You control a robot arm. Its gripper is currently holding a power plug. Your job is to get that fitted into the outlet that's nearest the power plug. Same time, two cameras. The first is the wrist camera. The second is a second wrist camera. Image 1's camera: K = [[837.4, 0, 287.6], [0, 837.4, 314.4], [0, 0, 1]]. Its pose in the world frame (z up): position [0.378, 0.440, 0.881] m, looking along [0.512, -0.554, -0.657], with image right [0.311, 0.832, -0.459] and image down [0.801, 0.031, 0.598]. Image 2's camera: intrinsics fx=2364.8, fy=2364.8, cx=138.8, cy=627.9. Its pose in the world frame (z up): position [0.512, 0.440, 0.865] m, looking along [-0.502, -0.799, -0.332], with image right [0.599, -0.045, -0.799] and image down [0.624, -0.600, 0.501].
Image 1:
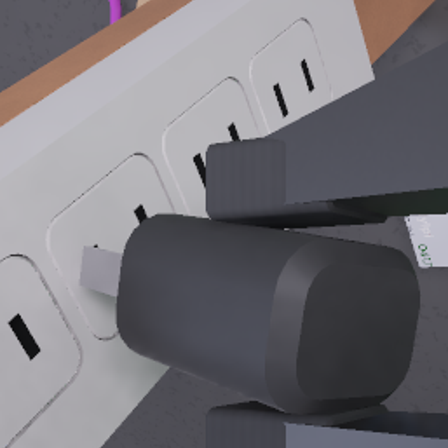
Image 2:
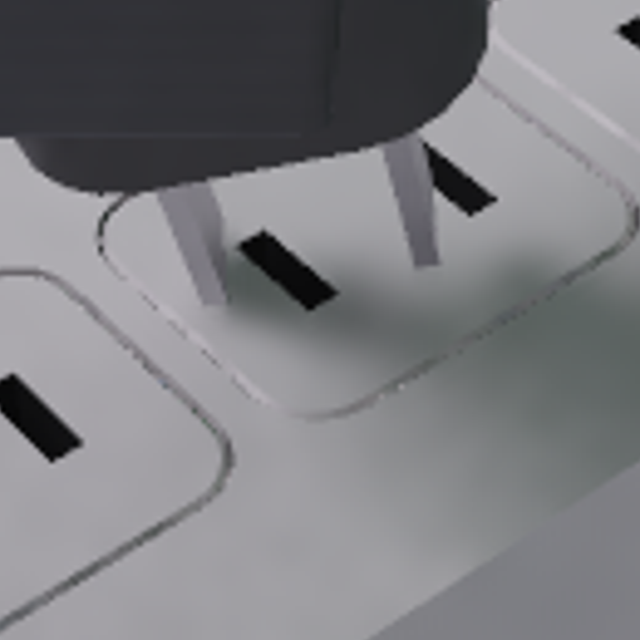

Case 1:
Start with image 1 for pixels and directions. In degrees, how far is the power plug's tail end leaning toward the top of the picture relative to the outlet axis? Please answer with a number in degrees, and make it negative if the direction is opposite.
-7.8
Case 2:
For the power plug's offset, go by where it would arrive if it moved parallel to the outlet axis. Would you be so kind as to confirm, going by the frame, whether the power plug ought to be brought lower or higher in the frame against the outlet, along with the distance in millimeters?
Higher, 3.8 mm
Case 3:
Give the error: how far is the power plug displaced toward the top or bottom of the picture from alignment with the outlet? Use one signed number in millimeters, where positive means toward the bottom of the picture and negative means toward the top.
+3.8 mm
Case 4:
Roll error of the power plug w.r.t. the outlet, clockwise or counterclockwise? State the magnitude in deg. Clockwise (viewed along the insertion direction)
36.8 deg clockwise
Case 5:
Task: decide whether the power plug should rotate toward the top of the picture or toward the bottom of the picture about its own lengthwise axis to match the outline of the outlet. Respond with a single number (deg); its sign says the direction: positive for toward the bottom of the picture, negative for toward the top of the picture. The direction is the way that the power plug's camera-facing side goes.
36.8
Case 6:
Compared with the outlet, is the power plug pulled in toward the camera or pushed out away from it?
Pulled in
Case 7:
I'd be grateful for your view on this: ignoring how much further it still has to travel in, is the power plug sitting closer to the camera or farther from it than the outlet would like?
closer
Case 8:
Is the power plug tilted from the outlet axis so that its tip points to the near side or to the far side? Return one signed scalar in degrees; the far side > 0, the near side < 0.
13.3
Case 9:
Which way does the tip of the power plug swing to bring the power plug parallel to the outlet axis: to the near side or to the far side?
Near side
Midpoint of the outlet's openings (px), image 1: x=124, y=245
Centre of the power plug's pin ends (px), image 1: x=118, y=268
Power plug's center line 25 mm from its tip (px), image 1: x=212, y=292
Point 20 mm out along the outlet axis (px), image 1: x=217, y=243
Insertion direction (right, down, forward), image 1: [-0.83, -0.03, 0.55]
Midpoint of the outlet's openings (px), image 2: x=367, y=222
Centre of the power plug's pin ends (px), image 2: x=318, y=246
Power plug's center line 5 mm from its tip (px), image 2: x=301, y=195
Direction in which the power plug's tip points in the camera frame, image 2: [0.26, 0.45, 0.85]
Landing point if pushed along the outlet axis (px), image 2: x=318, y=271
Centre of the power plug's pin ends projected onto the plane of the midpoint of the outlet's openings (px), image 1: x=109, y=268
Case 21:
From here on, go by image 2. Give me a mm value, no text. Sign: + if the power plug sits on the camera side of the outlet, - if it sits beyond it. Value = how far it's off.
4.3
